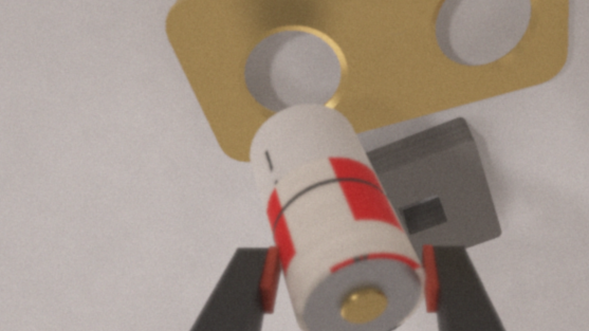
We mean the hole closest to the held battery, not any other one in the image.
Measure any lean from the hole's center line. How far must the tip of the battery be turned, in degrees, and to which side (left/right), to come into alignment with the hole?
9 degrees, right

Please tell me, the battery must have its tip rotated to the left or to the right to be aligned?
To the right.

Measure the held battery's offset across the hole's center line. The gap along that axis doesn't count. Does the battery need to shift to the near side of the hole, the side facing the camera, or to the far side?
far
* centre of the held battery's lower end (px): (303, 150)
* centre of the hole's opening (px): (293, 77)
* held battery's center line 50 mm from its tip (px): (363, 303)
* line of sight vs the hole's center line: 31 degrees
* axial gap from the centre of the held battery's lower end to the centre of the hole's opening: 35 mm
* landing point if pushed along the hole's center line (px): (293, 73)
